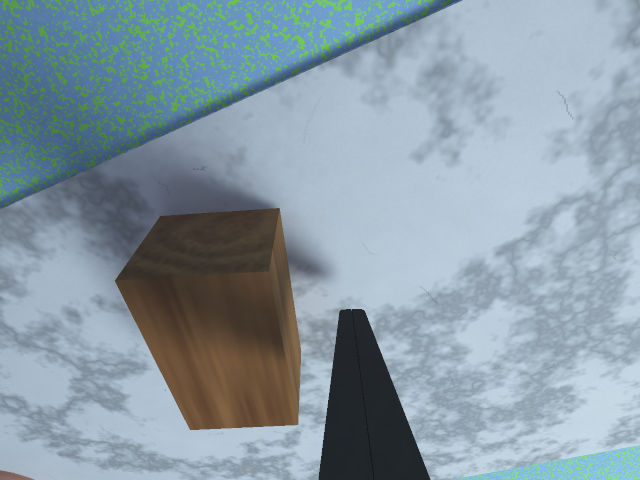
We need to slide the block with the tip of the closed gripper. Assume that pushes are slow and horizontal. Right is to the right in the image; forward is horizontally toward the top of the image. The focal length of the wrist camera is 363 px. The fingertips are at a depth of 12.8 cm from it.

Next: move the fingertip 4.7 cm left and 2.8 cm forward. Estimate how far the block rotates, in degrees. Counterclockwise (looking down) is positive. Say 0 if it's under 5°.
35
